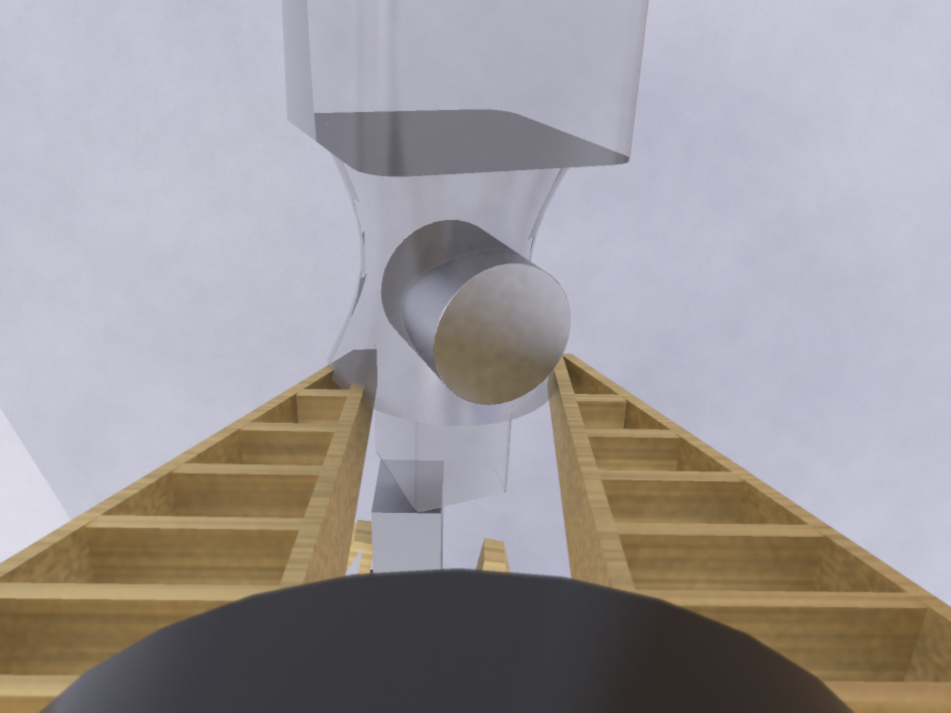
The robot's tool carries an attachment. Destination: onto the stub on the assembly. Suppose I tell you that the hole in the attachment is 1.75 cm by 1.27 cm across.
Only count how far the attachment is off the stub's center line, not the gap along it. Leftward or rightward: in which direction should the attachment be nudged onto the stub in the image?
Leftward

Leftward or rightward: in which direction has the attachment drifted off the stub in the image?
Rightward

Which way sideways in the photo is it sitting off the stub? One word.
right

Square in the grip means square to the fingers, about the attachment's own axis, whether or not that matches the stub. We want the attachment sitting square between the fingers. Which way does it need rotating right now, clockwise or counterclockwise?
It needs rotating clockwise, by 24°.

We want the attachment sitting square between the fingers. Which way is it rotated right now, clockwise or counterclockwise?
Right now it's rotated counterclockwise, by 24°.

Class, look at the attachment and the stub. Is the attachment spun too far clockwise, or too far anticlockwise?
anticlockwise

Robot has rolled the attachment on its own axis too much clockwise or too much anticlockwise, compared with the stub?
anticlockwise

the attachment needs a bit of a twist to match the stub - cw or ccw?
cw

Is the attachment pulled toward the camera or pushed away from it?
pulled

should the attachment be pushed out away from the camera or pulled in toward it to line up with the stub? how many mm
pushed out away from the camera, 2.9 mm

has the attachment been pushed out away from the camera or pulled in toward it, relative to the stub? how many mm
pulled in toward the camera, 2.9 mm
